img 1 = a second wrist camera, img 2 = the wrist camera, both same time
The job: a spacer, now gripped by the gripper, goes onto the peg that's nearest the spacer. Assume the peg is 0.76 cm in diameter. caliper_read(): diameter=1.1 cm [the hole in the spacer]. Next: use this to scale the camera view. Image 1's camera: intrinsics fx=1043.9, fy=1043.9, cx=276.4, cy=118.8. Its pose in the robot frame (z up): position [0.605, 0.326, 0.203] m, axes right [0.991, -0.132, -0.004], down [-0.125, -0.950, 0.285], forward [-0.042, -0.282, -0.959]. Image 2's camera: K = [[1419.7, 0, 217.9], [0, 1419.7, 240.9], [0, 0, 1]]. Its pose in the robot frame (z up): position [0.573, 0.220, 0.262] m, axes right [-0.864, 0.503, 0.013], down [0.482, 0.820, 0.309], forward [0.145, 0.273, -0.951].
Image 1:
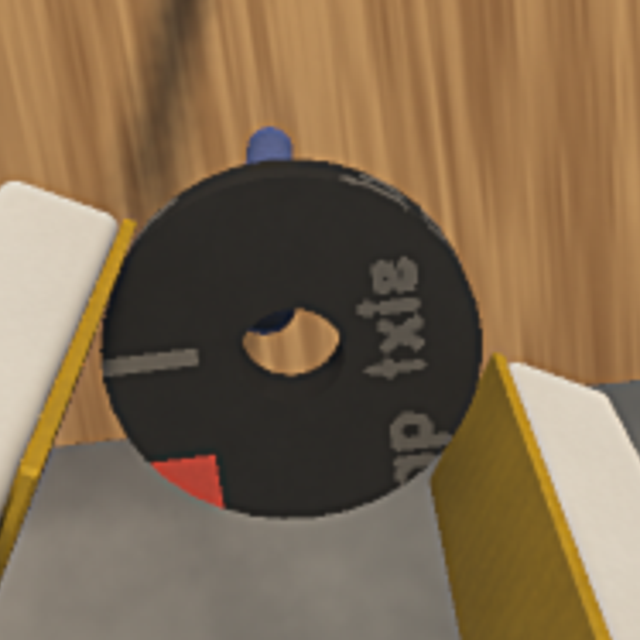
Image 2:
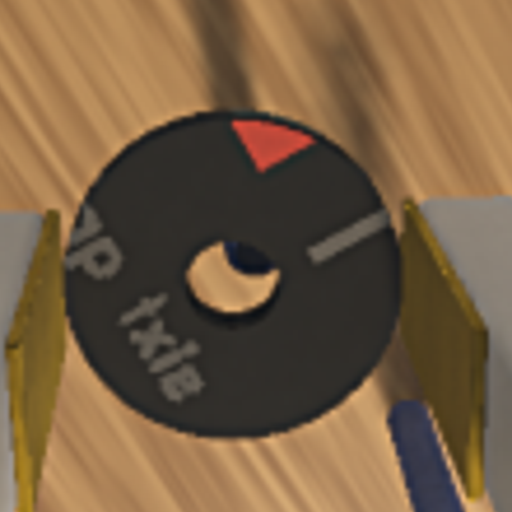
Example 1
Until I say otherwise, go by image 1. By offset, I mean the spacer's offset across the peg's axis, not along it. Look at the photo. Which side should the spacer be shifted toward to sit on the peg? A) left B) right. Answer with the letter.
A

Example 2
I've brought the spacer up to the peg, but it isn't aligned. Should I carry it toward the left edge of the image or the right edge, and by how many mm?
The left edge, 3.0 mm

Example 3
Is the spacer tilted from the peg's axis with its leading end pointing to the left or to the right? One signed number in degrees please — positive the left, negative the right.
1
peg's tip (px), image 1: (264, 310)
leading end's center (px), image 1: (290, 330)
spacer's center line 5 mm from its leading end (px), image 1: (291, 352)
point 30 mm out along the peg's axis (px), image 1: (258, 469)
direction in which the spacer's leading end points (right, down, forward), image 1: [-0.02, -0.28, 0.96]
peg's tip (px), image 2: (255, 252)
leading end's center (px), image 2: (232, 269)
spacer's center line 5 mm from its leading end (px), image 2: (232, 283)
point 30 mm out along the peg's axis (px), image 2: (265, 343)
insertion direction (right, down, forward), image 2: [-0.01, -0.31, 0.95]
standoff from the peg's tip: 4.1 mm
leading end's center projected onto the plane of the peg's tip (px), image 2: (231, 258)
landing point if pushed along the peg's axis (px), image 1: (290, 312)

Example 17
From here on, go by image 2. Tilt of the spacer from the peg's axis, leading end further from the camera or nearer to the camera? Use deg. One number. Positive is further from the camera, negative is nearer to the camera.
0
